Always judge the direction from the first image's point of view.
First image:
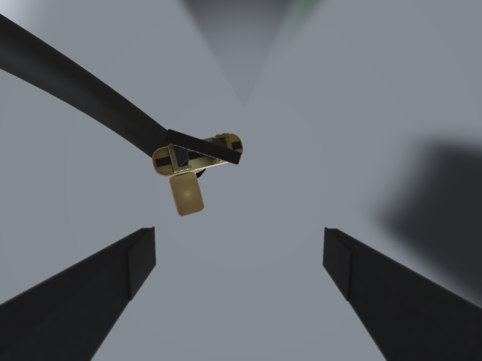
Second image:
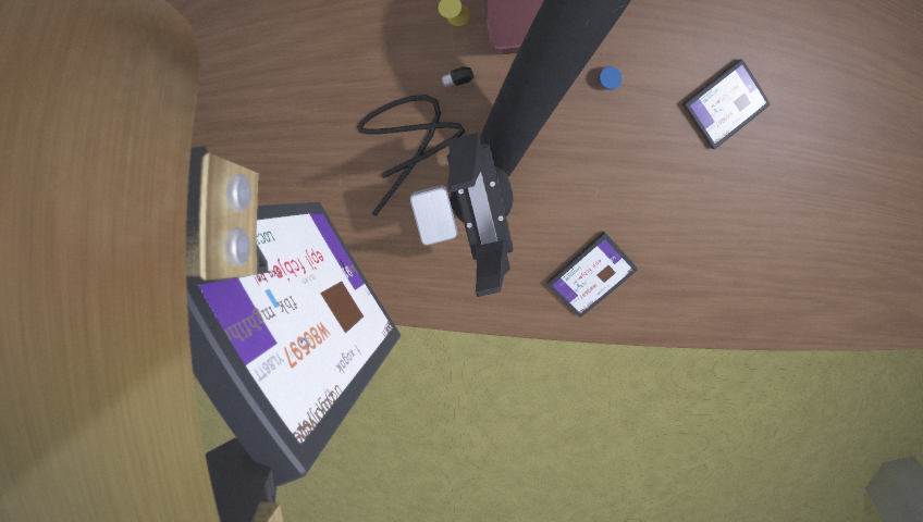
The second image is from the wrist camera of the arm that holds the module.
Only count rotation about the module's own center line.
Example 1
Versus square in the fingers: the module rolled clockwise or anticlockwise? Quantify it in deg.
Clockwise, 30°
